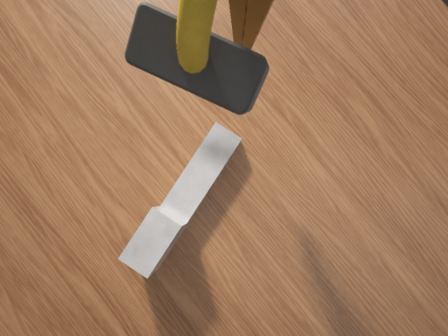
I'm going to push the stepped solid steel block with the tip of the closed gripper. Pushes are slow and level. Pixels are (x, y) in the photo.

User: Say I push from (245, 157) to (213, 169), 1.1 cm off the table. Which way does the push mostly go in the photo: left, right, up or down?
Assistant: left

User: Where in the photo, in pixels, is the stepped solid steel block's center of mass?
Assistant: (175, 211)

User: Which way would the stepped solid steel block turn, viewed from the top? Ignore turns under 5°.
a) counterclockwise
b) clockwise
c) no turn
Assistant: a
